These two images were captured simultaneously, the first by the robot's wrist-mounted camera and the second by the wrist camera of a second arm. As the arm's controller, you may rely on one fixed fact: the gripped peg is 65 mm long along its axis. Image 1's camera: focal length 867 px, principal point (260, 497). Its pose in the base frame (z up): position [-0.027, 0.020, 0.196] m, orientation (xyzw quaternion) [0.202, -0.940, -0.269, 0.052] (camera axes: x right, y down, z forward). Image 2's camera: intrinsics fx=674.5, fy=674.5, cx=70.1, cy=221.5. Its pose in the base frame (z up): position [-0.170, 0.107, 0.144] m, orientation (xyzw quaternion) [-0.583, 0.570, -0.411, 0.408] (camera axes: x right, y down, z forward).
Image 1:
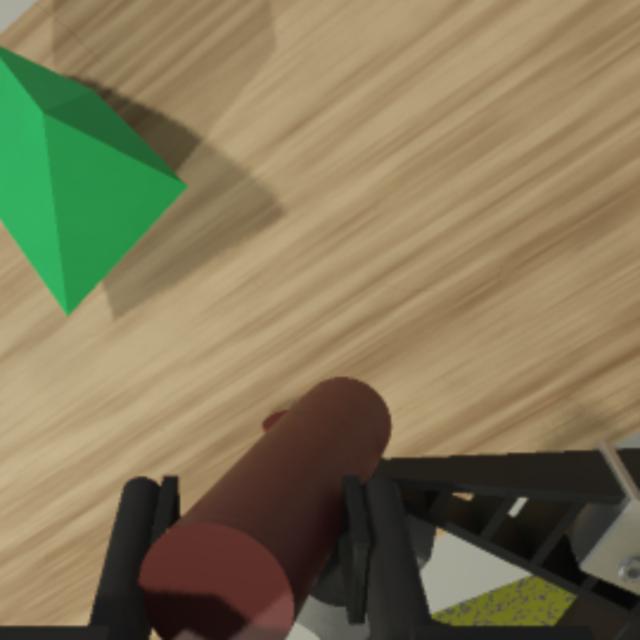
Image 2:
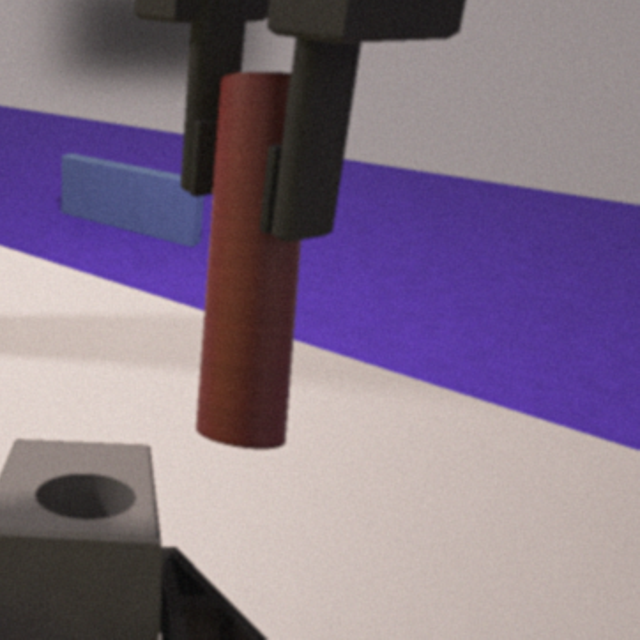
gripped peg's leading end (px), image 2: (239, 434)
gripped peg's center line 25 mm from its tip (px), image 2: (250, 299)
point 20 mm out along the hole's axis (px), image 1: (314, 625)
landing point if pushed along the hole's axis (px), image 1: (349, 412)
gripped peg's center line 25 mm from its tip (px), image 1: (308, 472)
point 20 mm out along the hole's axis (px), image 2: (87, 376)
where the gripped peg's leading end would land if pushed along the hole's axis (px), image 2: (238, 467)
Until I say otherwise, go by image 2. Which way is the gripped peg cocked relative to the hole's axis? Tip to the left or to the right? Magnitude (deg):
3° left
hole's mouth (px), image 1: (336, 568)
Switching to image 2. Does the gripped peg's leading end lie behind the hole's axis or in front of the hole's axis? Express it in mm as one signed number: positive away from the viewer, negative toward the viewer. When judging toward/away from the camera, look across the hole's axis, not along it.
16.1
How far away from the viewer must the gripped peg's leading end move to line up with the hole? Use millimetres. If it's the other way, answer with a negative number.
-16.1
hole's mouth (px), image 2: (85, 494)
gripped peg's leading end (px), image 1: (343, 425)
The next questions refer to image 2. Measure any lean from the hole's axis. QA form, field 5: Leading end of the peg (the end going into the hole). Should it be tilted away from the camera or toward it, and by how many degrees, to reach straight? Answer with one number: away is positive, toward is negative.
3°
